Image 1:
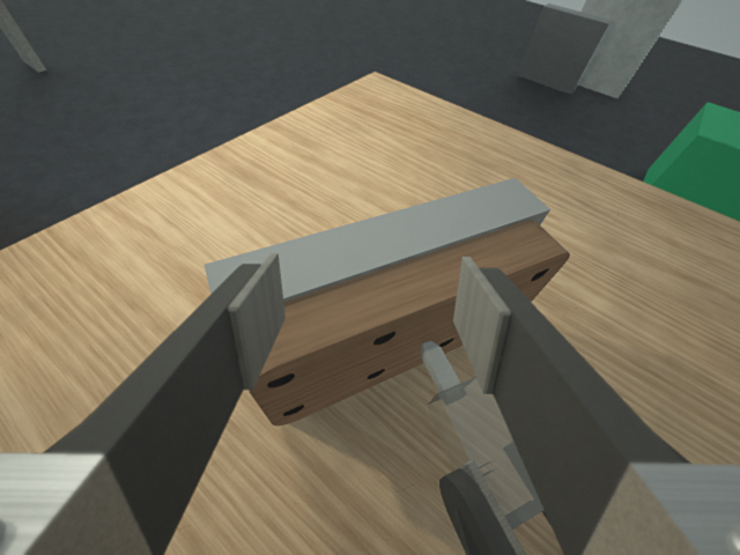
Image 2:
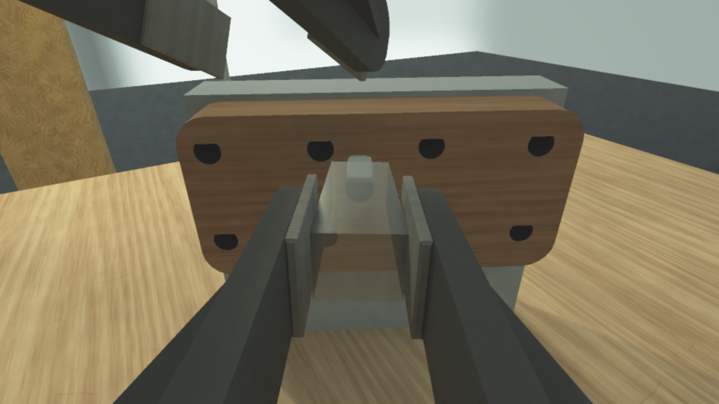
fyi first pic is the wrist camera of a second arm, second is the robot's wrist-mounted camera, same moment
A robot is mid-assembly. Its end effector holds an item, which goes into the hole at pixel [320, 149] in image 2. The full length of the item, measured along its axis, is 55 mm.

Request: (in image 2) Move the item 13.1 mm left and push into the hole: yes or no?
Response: No. Tilt the item's rear end 3° right, pivoting on its leading end. Then make that move, and guide it straight in.
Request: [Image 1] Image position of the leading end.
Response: [426, 343]
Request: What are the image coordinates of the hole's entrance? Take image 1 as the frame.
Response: [384, 338]
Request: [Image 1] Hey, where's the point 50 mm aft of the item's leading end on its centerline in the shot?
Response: [508, 496]
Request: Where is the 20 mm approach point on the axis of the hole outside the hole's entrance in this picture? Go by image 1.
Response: [412, 389]
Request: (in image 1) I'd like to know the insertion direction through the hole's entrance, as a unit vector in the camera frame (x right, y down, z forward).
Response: [-0.43, -0.74, 0.51]
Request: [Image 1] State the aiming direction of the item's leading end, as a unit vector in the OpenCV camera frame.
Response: [-0.39, -0.77, 0.51]
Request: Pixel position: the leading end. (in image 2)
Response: [360, 158]
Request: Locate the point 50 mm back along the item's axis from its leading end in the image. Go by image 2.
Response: [358, 254]
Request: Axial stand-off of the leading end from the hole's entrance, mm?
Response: 7.7 mm
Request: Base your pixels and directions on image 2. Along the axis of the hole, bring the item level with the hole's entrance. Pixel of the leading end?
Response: [359, 149]
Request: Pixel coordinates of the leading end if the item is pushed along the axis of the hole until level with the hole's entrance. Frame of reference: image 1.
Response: [415, 326]
